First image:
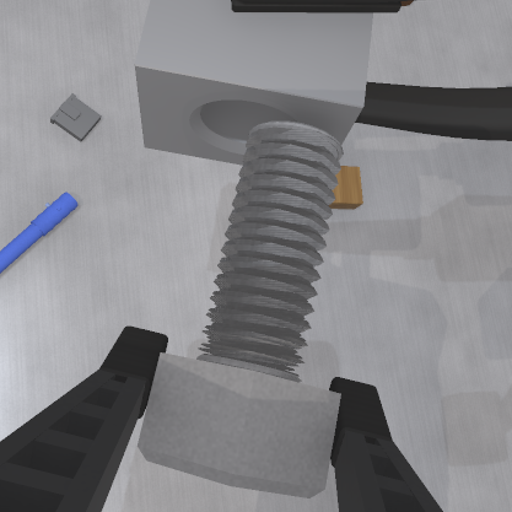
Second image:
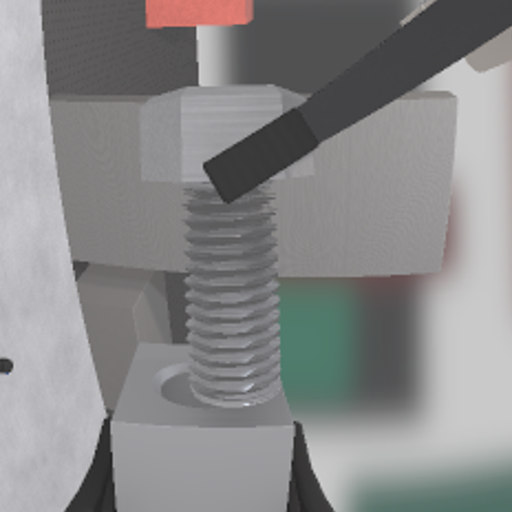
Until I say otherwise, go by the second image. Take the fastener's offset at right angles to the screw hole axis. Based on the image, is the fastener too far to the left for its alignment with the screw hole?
No
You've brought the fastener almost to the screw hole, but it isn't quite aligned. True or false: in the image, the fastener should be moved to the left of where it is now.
True
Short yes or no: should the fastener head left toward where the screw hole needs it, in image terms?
Yes
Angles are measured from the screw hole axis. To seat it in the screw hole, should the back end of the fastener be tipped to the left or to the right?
right
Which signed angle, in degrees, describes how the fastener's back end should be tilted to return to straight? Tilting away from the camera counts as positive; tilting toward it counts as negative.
-3.1°
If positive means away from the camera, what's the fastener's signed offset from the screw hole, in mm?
-9.8 mm
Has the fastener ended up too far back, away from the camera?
No
